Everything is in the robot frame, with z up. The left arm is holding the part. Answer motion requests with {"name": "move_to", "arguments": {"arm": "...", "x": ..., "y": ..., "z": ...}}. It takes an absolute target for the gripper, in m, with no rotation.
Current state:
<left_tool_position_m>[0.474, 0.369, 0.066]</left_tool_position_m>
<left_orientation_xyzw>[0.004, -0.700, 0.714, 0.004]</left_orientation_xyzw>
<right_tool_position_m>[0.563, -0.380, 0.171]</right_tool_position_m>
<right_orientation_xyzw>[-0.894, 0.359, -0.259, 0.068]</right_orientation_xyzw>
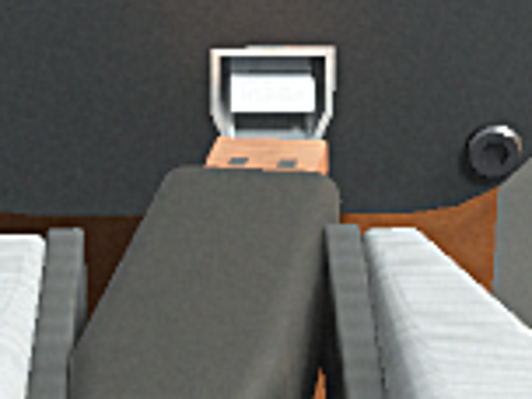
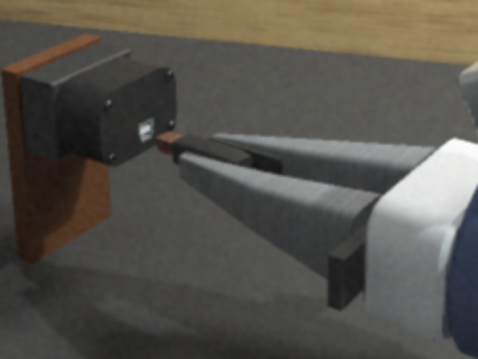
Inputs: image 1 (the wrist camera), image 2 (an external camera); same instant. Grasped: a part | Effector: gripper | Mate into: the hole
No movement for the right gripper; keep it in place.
{"name": "move_to", "arguments": {"arm": "right", "x": 0.563, "y": -0.380, "z": 0.171}}
